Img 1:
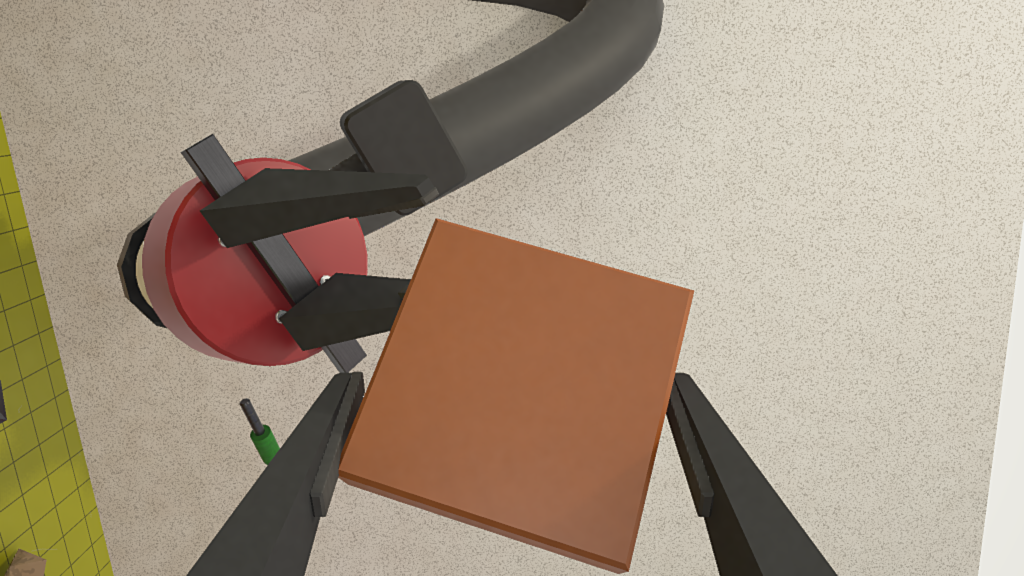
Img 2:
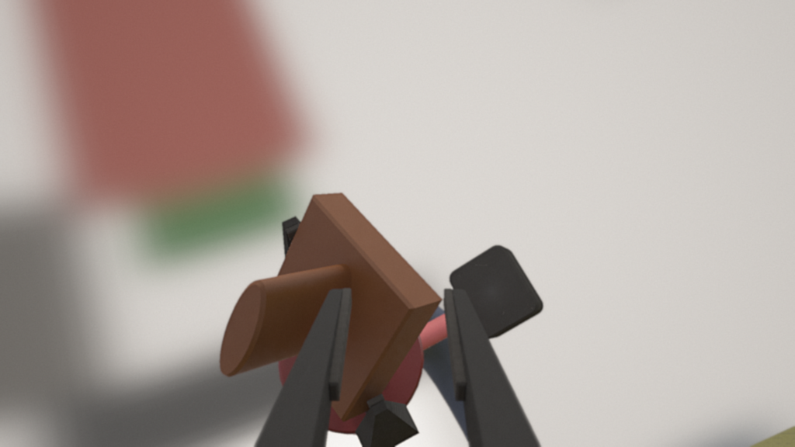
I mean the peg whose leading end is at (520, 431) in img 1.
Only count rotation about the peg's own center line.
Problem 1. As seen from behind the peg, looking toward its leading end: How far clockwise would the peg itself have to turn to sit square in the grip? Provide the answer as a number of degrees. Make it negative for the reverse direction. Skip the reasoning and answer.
-17
